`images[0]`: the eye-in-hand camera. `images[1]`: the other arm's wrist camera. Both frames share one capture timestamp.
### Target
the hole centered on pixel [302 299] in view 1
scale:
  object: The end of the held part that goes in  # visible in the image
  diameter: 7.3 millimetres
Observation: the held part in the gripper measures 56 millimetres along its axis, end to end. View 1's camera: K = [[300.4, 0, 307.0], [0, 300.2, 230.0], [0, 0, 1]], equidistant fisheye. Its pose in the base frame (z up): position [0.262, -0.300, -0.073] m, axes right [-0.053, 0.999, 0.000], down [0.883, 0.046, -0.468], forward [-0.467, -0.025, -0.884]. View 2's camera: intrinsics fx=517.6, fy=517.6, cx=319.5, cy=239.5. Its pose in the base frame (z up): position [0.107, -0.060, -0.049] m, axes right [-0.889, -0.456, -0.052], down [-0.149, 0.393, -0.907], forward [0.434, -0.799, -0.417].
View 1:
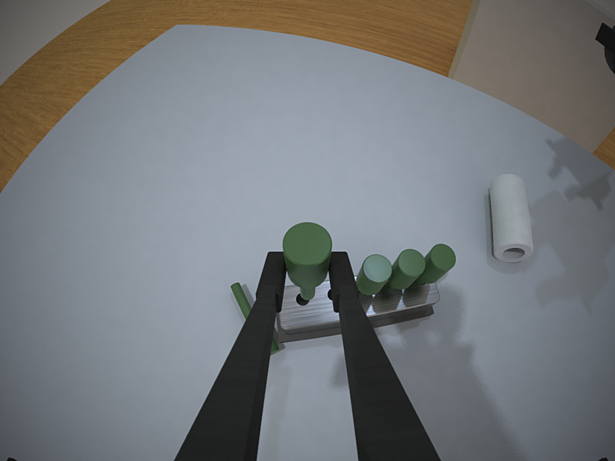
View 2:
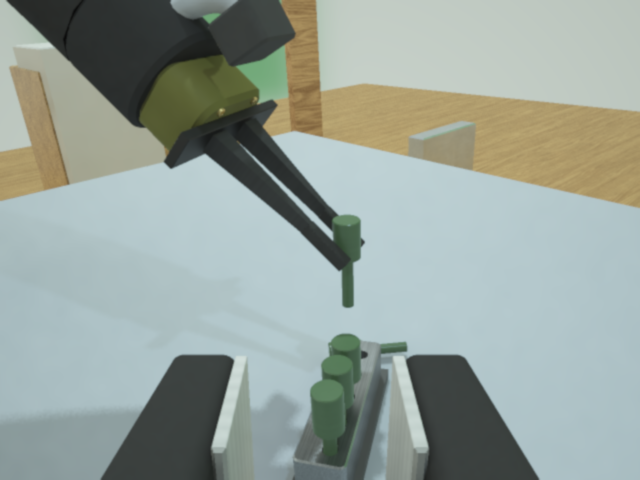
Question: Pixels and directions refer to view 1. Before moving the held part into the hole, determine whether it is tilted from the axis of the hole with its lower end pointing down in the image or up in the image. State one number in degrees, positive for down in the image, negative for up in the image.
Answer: 1

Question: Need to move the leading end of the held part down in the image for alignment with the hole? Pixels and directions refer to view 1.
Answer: no

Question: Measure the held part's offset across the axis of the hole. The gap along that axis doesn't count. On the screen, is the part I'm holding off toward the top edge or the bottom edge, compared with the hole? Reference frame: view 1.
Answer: bottom
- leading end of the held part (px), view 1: [307, 293]
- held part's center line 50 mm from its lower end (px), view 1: [307, 250]
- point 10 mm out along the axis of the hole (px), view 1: [302, 294]
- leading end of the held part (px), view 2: [348, 304]
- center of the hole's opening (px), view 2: [361, 354]
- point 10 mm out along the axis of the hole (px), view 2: [361, 341]
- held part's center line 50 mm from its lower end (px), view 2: [346, 229]
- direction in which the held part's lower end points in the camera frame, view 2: [0.04, 0.91, 0.42]
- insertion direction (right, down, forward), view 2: [0.05, 0.91, 0.42]
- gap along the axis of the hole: 37.3 mm
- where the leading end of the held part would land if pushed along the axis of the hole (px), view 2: [349, 355]
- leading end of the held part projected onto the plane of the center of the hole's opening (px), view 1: [307, 309]
